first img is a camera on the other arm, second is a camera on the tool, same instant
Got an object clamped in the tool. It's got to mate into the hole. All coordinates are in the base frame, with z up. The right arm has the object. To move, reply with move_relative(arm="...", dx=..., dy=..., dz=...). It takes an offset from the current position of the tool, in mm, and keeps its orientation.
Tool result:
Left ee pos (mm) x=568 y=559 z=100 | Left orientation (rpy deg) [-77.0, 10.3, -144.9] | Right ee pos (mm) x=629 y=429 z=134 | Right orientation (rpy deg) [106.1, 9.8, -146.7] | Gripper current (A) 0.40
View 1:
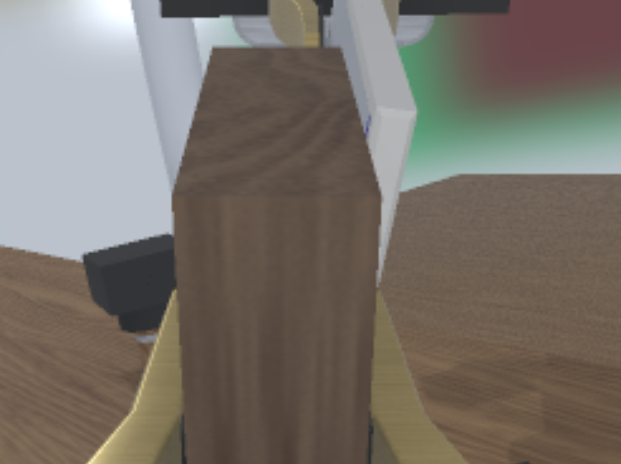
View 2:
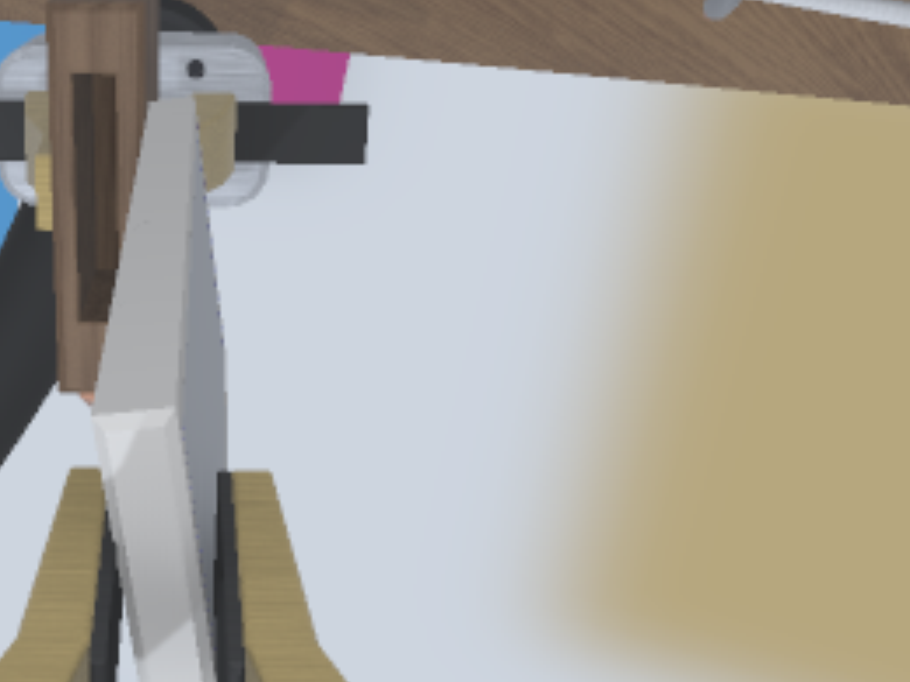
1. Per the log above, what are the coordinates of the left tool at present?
x=568 y=559 z=100

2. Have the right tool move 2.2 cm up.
move_relative(arm="right", dx=0, dy=0, dz=22)

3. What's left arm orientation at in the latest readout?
[-77.0, 10.3, -144.9]
